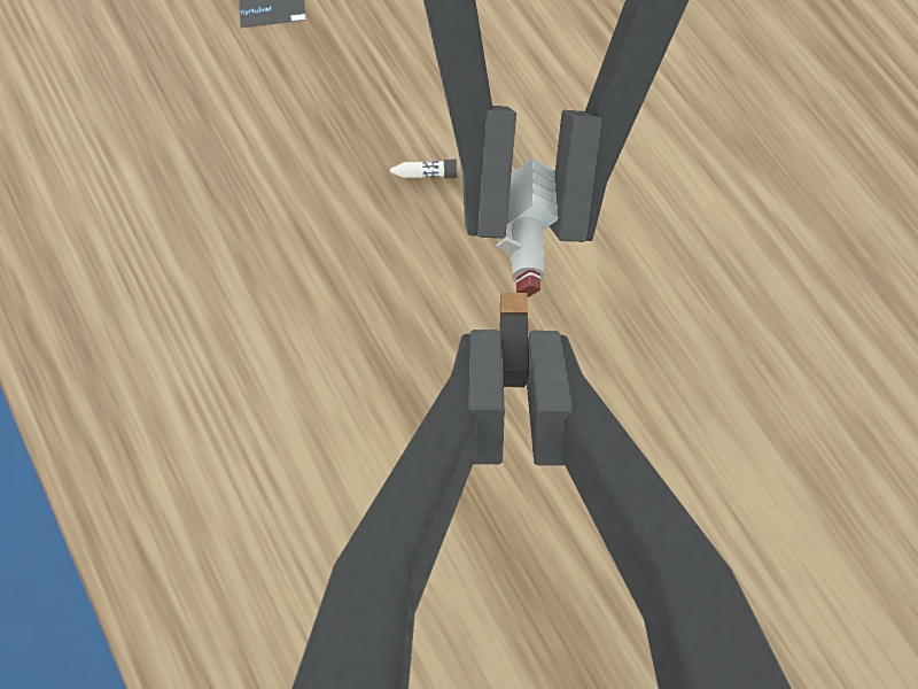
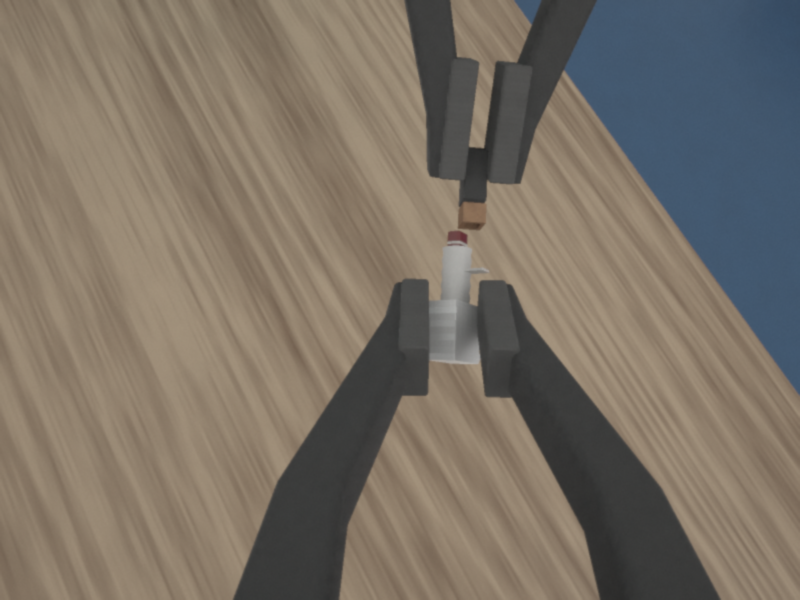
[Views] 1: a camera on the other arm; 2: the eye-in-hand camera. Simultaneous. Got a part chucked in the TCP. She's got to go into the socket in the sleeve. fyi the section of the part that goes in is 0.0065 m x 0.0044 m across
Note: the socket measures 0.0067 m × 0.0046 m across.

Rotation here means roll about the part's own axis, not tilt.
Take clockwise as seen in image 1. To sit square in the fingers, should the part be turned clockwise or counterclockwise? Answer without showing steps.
Counterclockwise
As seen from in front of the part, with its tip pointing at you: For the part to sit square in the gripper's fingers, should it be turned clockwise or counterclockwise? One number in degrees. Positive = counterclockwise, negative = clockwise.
+31
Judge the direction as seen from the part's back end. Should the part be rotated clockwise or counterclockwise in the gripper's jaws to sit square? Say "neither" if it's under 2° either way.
Clockwise
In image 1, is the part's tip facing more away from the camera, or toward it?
Toward
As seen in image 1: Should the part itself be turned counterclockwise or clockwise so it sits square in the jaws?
Counterclockwise
